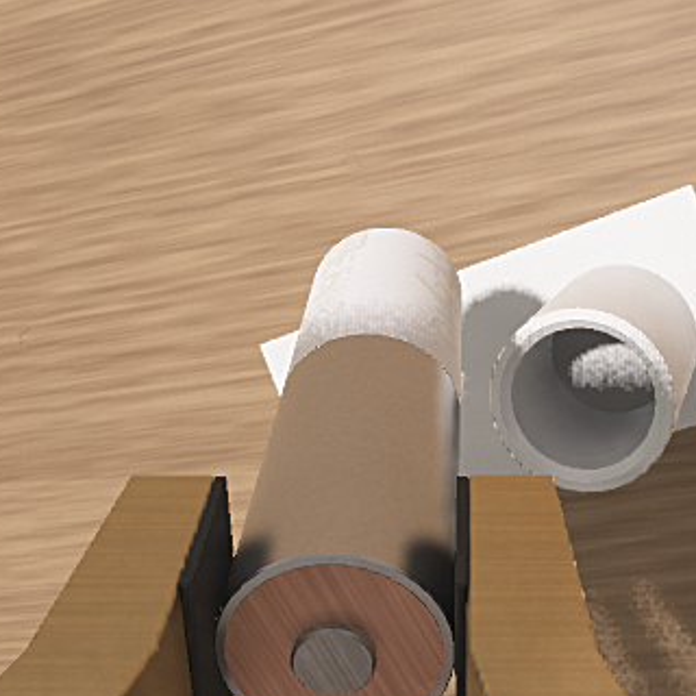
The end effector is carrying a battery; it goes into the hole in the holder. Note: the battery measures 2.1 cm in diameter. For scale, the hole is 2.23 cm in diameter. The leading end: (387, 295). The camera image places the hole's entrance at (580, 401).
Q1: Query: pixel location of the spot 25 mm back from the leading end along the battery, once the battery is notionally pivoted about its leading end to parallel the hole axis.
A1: (319, 332)

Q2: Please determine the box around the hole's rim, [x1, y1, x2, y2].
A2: [508, 329, 654, 472]

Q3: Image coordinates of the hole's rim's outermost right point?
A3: (654, 407)

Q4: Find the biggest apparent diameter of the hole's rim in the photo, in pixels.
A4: 149

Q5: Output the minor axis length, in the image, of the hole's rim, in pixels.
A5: 139

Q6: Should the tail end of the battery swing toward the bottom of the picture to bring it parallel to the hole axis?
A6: no

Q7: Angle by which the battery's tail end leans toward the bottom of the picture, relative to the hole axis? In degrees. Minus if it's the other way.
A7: 15

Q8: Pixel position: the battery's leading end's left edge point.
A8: (313, 300)

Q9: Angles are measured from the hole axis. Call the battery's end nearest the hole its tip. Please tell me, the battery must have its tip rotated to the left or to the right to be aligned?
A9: To the right.

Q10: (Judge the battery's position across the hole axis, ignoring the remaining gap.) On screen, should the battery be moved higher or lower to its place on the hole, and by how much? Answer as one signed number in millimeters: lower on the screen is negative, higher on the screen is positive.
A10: -18 mm

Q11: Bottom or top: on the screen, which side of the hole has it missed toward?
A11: top

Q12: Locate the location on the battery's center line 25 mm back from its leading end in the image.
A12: (374, 386)

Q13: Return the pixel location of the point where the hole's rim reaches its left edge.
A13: (508, 396)

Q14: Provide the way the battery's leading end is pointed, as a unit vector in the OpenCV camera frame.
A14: [0.00, -0.40, 0.92]

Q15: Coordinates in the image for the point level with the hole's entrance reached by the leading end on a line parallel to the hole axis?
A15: (425, 275)
